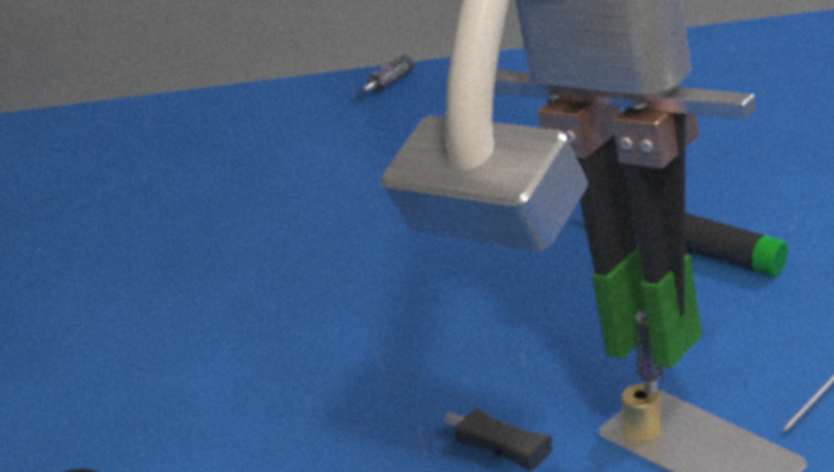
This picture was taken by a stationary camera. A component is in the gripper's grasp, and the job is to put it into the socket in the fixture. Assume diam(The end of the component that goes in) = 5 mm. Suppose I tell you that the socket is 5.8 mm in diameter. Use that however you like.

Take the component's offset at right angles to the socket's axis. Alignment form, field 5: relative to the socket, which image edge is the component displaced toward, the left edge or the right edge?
Right edge
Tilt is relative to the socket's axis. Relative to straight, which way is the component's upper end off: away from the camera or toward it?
Its upper end is off toward the camera.
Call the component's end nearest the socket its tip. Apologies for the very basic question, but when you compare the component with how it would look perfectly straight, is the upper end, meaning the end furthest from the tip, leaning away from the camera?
No
